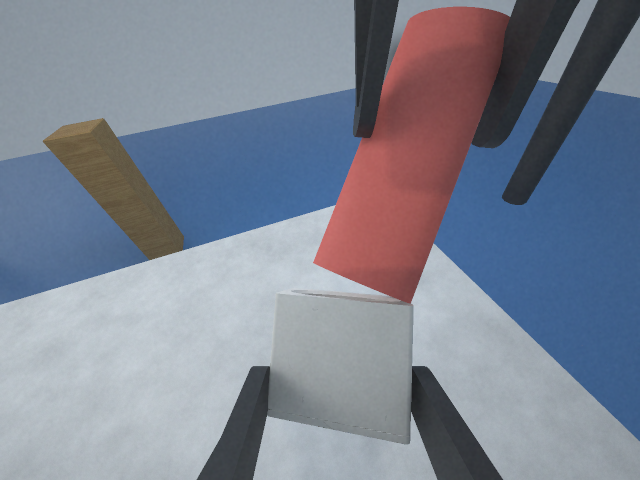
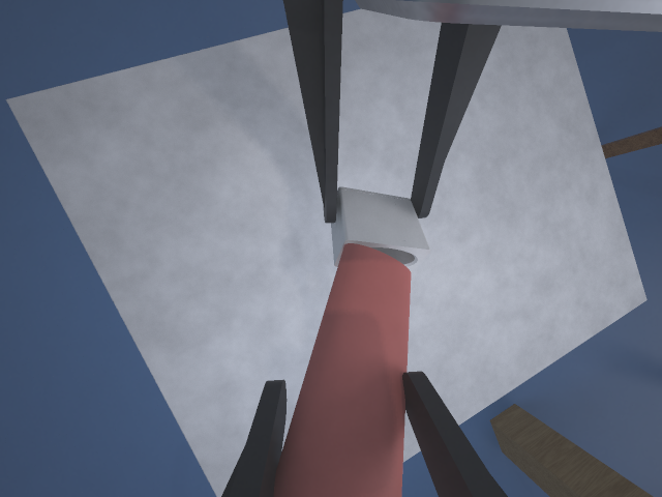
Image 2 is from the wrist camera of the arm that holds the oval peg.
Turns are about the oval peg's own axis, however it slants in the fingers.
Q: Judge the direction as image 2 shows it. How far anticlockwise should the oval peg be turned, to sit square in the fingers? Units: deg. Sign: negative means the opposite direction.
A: 21

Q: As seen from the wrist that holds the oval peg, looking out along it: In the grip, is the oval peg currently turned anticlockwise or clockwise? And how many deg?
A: 21 deg clockwise

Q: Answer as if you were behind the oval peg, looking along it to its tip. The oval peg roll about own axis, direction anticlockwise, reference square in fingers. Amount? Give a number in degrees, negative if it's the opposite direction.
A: -21

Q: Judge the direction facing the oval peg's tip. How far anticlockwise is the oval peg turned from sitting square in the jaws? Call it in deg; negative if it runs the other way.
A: 21
